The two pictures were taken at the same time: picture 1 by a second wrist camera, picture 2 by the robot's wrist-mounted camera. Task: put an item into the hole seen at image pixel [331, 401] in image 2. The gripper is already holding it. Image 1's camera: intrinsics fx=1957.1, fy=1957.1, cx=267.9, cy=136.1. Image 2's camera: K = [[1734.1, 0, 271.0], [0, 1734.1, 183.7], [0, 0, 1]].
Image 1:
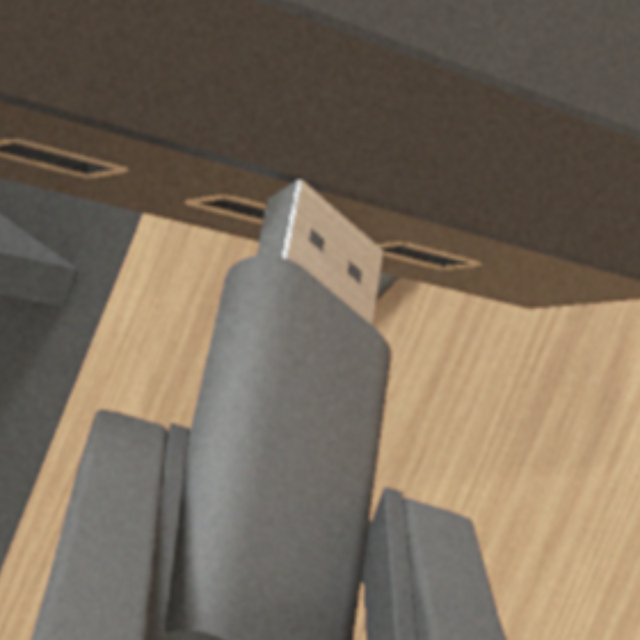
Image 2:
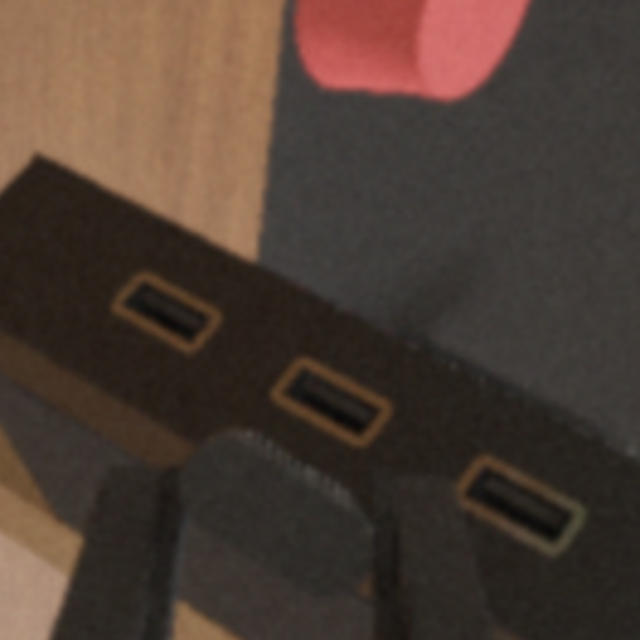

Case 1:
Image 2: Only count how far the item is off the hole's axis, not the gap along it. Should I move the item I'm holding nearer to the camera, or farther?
I should move it farther.
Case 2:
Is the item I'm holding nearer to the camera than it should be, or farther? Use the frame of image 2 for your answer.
It's nearer than it should be.
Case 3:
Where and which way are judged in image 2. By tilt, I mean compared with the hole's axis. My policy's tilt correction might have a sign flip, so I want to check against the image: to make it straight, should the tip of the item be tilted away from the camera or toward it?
The tip should be tilted toward the camera.
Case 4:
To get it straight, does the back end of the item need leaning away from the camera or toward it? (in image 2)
Away from the camera
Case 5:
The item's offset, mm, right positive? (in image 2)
-9 mm
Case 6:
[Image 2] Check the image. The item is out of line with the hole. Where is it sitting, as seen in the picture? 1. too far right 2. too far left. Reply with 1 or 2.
2
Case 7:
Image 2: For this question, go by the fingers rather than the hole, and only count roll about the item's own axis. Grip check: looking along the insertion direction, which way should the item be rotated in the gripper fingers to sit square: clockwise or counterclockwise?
Counterclockwise
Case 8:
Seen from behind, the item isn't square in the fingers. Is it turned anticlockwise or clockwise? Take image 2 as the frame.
clockwise
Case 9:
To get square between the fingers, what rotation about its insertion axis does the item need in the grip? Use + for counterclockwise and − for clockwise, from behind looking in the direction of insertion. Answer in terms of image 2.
30°
